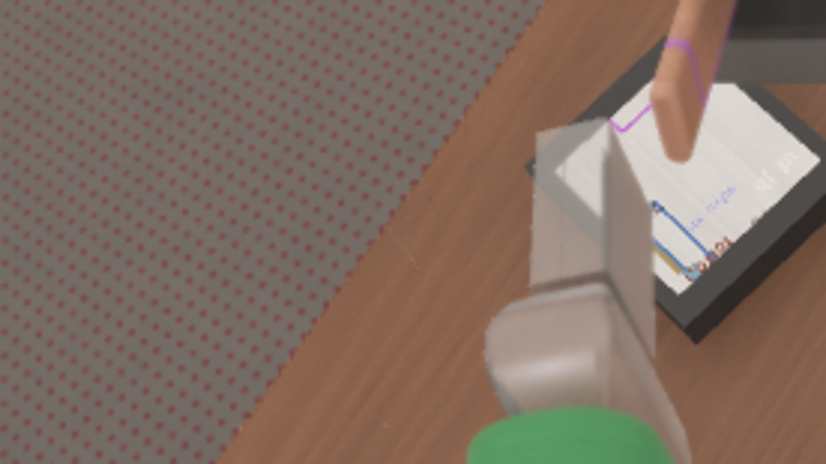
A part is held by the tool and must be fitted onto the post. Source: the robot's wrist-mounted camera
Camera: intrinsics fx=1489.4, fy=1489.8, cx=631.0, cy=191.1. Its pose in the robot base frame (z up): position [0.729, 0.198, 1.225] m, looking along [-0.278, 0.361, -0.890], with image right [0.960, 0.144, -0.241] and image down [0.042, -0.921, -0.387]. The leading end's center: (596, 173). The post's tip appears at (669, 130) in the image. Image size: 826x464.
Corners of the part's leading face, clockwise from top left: (534, 131), (607, 114), (653, 212), (585, 227)
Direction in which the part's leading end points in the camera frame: [-0.01, -0.75, 0.66]
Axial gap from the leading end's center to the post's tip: 10.9 mm
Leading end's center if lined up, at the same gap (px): (648, 198)
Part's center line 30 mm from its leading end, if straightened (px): (519, 393)
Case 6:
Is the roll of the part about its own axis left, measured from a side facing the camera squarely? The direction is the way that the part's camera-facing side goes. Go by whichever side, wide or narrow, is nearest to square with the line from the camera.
Yes
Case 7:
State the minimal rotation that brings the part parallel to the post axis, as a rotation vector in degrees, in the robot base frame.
[-5, -5, -12]
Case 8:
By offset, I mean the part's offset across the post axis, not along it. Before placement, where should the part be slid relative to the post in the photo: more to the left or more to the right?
It should be slid more to the right.
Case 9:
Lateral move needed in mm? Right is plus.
6.2 mm
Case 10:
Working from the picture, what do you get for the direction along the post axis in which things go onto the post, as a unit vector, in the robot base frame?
[0.00, 0.92, -0.38]
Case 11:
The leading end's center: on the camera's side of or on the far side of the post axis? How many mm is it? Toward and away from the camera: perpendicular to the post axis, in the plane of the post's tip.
Camera's side, 1.3 mm
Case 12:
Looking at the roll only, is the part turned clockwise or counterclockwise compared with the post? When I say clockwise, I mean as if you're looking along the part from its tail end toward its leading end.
Counterclockwise
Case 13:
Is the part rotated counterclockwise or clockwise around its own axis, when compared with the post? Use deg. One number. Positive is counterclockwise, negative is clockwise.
4
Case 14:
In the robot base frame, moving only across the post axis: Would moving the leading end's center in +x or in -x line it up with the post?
+x
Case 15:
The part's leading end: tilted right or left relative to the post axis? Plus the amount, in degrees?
Left, 14 deg
